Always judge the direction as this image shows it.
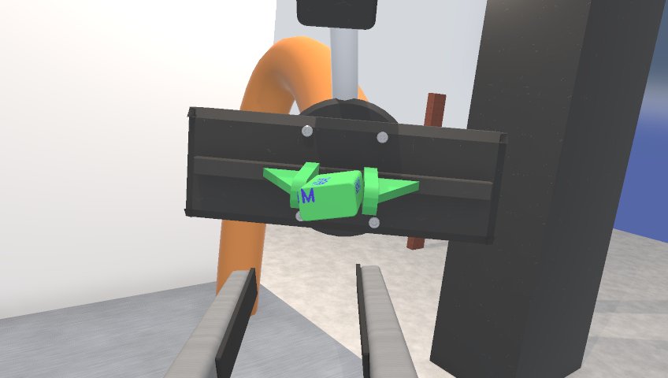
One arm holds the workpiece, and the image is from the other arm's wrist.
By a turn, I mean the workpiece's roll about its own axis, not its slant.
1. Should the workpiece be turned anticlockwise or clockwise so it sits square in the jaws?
Clockwise
